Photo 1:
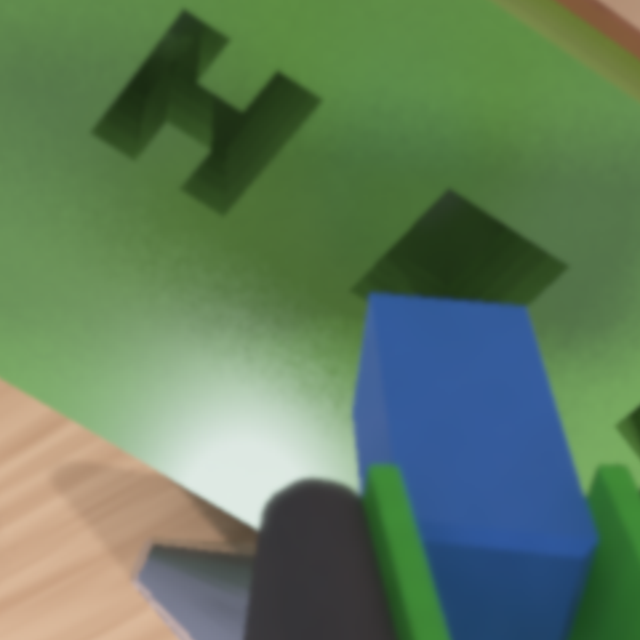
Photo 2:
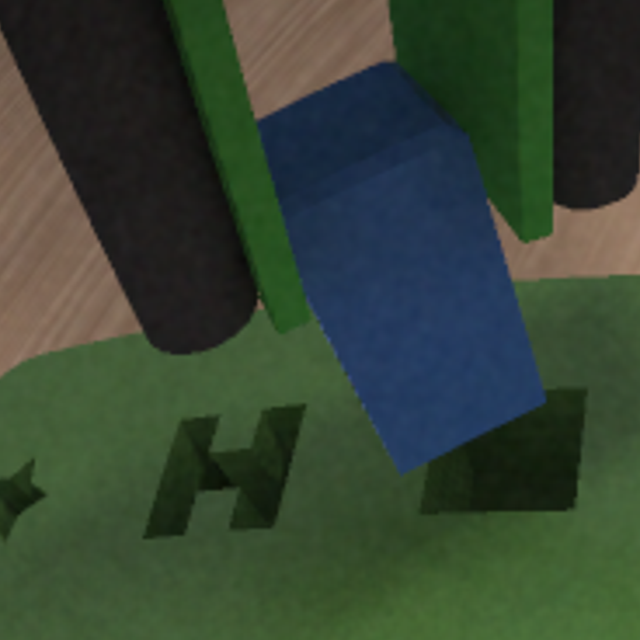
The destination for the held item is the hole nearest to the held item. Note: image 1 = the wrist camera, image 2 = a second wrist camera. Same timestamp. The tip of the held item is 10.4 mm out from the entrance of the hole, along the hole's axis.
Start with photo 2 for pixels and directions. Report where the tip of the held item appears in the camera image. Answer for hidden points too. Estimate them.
x=446, y=395
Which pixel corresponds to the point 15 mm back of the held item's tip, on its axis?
x=389, y=259
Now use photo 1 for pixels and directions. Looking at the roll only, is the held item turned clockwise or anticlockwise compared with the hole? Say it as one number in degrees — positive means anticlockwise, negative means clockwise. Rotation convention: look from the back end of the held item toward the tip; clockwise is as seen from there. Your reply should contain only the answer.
31
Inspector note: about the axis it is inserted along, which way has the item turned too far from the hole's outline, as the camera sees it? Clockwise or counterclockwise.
counterclockwise
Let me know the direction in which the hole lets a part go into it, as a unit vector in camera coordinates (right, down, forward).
[0.13, -0.49, 0.86]
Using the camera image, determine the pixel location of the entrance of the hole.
x=457, y=278
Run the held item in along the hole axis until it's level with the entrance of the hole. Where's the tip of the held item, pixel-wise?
x=420, y=283
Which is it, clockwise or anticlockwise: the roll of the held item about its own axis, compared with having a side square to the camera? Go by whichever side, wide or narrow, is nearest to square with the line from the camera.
clockwise
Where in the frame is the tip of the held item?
x=434, y=354
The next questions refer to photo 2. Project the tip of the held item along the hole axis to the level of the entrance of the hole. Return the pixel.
x=476, y=470
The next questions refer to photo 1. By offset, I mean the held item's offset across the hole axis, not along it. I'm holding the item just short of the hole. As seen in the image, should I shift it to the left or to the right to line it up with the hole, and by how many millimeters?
To the right, 3.2 mm
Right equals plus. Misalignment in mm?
-3.2 mm
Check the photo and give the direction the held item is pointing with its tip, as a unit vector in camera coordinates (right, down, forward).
[0.13, -0.49, 0.86]
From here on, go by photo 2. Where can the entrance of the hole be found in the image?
x=504, y=448
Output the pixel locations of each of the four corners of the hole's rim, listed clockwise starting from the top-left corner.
x=441, y=394, x=587, y=387, x=575, y=510, x=418, y=514
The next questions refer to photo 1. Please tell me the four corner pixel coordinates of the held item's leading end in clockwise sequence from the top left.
x=379, y=297, x=511, y=308, x=488, y=409, x=362, y=397
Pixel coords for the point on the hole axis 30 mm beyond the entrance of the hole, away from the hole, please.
x=516, y=523
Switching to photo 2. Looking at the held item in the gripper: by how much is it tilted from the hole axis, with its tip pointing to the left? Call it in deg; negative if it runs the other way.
0
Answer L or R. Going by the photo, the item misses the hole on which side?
L
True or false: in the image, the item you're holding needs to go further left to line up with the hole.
False
